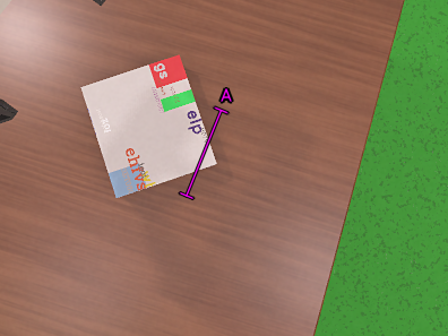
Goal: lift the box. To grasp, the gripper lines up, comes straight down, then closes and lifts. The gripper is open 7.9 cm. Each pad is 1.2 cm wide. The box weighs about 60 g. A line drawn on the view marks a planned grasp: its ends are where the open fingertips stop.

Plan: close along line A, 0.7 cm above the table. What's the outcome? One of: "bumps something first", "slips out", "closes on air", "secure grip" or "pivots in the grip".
slips out
